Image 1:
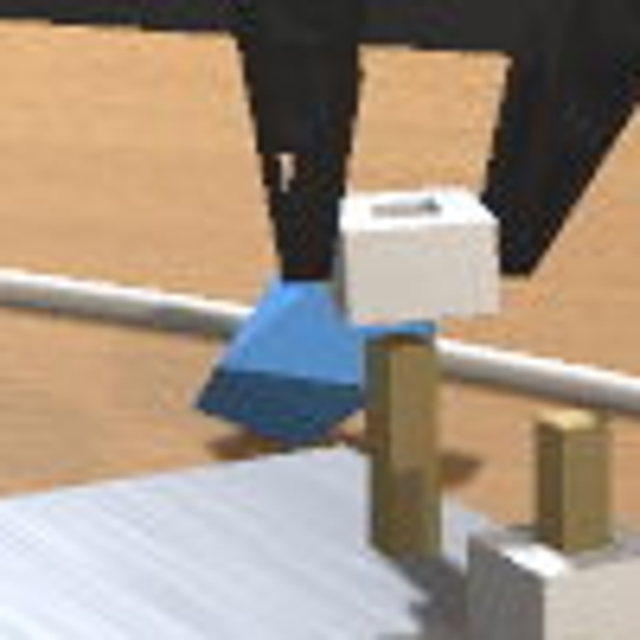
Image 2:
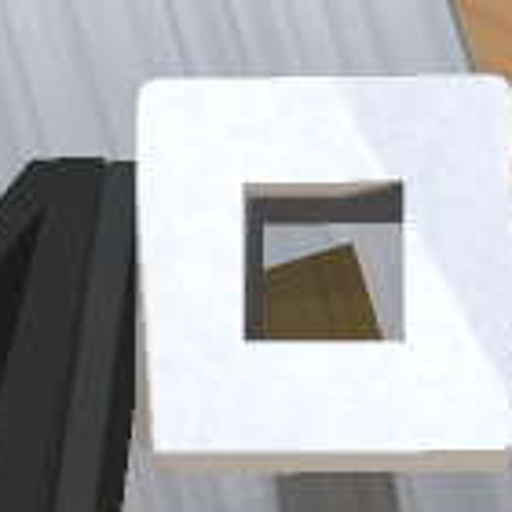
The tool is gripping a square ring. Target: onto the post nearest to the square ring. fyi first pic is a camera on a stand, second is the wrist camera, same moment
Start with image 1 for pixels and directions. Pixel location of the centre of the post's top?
(400, 339)
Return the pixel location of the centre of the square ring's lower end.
(410, 303)
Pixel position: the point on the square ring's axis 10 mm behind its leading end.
(406, 227)
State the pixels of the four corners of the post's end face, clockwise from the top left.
(363, 337), (411, 330), (437, 342), (389, 348)
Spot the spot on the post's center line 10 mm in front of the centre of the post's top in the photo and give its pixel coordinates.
(399, 264)
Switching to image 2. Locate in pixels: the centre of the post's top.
(313, 315)
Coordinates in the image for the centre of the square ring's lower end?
(337, 297)
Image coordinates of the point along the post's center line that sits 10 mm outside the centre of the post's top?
(309, 289)
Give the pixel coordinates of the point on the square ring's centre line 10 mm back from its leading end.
(326, 269)
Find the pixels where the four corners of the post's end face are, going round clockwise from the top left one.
(238, 276), (352, 241), (388, 354), (273, 390)
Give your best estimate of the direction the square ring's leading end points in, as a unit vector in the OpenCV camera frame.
[0.06, 0.21, 0.98]
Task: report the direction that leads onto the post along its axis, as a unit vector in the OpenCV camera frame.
[0.01, 0.21, 0.98]
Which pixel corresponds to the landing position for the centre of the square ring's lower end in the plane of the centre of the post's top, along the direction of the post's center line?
(338, 309)
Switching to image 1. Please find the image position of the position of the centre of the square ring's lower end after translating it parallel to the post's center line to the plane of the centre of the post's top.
(411, 338)
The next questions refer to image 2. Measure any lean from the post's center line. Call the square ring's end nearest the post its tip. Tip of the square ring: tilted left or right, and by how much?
Right by 2.5°
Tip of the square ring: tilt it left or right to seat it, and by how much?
Left by 2.5°
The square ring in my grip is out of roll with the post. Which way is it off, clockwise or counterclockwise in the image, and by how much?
Clockwise, by 17.3°.
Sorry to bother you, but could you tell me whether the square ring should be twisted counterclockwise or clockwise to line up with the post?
Counterclockwise
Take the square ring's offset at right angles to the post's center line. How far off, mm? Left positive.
-1.4 mm
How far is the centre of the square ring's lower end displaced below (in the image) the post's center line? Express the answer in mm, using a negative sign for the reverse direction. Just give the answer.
-0.3
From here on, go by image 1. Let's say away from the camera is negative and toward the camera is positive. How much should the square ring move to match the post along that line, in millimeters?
+0.6 mm
